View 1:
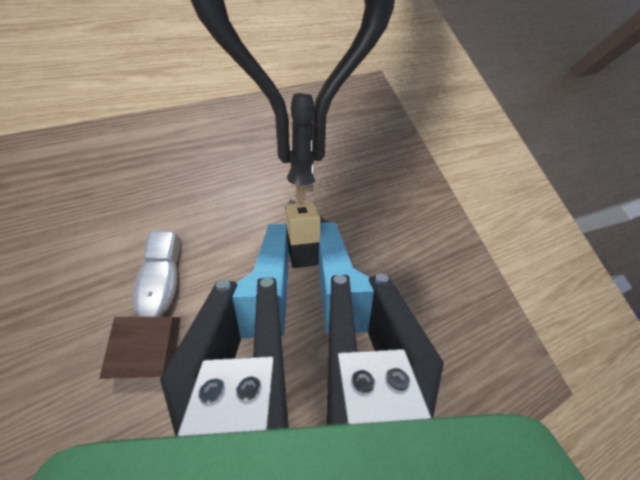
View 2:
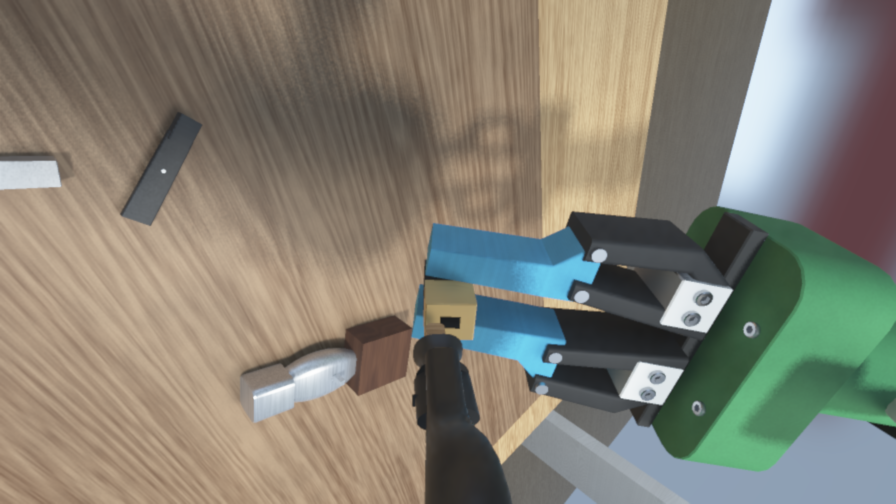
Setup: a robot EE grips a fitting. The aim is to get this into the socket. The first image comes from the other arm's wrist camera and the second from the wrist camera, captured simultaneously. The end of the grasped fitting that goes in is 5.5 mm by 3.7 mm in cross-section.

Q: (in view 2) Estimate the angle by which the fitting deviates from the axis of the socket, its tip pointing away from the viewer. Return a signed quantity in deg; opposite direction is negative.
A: 1

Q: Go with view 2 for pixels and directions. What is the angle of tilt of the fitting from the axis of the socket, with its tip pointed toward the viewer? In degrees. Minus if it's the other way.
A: -1

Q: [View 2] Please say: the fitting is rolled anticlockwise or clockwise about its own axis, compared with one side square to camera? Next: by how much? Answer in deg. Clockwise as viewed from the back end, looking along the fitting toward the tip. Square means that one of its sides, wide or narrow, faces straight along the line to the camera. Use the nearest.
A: clockwise, 9°

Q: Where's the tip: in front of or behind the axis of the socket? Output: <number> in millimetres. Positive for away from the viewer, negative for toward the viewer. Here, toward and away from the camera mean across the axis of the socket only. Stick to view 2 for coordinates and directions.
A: -0.5

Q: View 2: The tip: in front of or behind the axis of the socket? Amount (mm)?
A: in front, 0.5 mm
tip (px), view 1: (300, 202)
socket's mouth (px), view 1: (302, 210)
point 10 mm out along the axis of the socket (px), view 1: (301, 190)
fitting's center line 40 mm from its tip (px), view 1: (302, 113)
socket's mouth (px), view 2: (450, 322)
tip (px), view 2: (433, 325)
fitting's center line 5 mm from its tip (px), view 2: (435, 335)
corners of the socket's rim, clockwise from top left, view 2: (440, 316), (460, 316), (459, 328), (439, 328)
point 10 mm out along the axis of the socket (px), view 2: (452, 343)
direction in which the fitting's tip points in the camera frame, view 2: [-0.11, -0.44, 0.89]
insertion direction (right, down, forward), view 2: [-0.05, -0.46, 0.89]
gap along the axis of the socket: 1.5 mm
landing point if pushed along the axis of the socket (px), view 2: (433, 322)
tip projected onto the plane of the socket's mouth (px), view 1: (300, 205)

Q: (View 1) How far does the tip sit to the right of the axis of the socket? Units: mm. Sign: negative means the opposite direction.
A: -0.9
